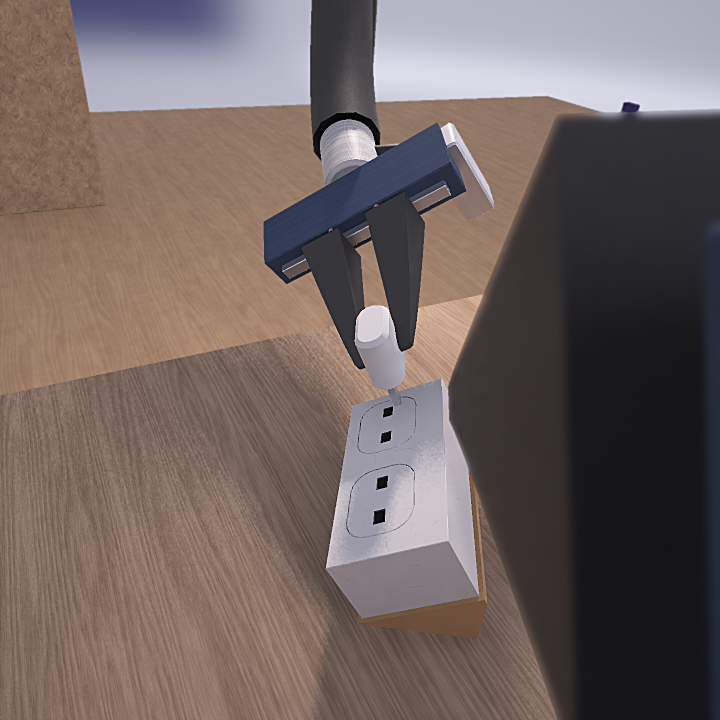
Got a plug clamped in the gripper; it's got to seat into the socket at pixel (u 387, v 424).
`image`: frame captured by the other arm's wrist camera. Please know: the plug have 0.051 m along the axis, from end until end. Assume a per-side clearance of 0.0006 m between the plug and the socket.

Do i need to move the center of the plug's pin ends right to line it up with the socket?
No
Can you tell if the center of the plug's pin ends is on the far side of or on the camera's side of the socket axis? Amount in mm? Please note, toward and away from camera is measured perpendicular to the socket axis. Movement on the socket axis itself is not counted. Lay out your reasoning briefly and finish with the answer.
Tip at [397, 389], socket at [387, 424]
Gap along the axis ≈ 6.3 mm
Pushed straight in, it lands at [402, 397]
Its miss has a component of 16.7 px away from the camera
Scale that way ≈ 0.98 px/mm
Offset = 16.7 / 0.98 = 17.0 mm
Answer: Far side, 17.0 mm
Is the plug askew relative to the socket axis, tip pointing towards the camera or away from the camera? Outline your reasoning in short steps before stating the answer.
Tip at [397, 389]
50 mm back along its center line: [370, 323]
If it were straight, that would be at [362, 320]
The difference has a component of 6.0 px towards the camera
At about 0.79 px/mm, that's 6.0 / 0.79 = 7.6 mm
Its rear end leans asin(7.6 / 50) = 9° that way, so its tip points away from the camera
Answer: Away
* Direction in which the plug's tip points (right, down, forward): [0.33, 0.73, 0.60]
